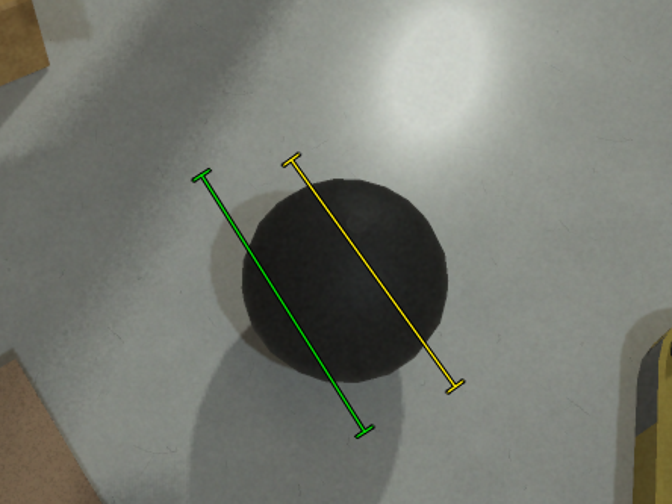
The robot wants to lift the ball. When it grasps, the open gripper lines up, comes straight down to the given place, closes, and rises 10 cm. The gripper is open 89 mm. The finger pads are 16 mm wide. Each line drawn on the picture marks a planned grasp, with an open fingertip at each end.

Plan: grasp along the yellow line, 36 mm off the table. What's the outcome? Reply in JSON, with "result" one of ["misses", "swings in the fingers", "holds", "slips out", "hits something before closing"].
{"result": "holds"}
